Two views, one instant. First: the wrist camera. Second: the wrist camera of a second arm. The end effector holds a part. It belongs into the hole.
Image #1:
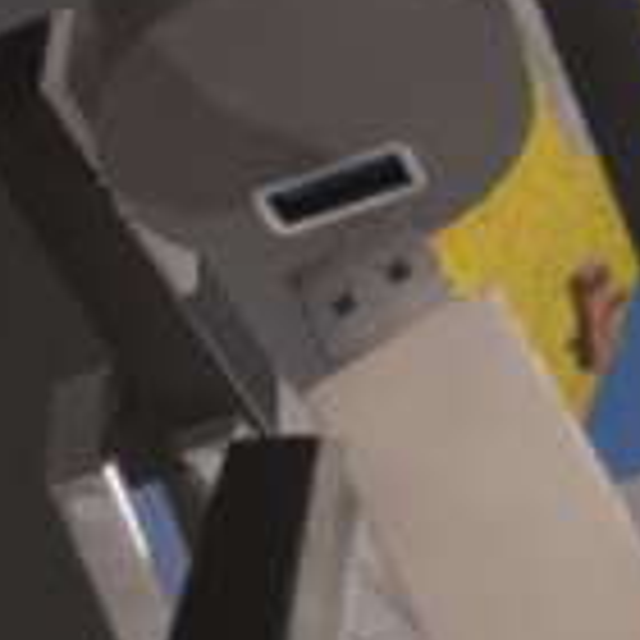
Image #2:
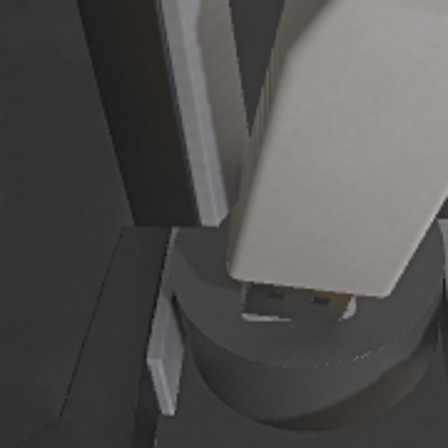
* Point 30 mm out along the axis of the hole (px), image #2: (279, 120)
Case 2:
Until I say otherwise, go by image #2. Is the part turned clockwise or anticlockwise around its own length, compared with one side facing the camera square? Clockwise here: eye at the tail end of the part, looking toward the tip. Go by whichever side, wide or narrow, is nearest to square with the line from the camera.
Anticlockwise
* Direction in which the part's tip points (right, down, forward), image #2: [-0.22, 0.51, 0.83]
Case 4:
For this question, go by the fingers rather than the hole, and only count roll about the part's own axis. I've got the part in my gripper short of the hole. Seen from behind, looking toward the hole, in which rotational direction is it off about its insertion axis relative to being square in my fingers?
Counter-clockwise
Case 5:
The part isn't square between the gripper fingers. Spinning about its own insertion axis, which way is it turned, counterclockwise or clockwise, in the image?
counterclockwise
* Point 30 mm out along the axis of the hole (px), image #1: (384, 492)
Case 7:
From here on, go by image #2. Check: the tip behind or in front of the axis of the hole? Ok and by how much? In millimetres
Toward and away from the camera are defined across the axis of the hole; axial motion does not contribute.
3.5 mm in front
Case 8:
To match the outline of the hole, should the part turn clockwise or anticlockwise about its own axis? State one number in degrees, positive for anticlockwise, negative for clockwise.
0
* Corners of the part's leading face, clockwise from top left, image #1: (283, 273), (405, 201), (420, 224), (301, 295)
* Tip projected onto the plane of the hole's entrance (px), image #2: (292, 321)
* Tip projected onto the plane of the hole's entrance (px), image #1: (347, 215)
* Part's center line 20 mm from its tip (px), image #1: (453, 435)
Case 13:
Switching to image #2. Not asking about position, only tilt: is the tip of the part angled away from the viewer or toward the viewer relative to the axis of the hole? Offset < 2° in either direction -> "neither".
Away
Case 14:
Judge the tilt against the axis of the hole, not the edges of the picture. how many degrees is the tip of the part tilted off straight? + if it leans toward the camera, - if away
-11°
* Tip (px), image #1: (352, 248)
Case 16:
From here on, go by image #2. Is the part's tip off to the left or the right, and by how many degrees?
The left, 14°
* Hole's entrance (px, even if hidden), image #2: (298, 298)
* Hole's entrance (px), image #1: (339, 189)
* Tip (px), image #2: (290, 303)
